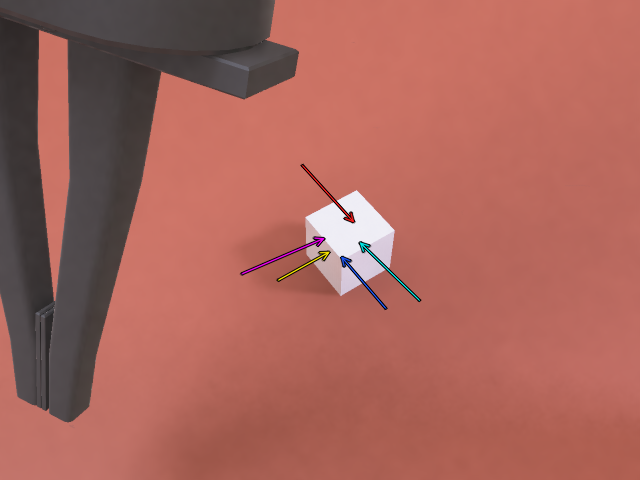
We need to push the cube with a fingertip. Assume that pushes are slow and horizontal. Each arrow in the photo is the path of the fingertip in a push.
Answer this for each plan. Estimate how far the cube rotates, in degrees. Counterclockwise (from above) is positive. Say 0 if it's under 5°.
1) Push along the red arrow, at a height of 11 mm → -29
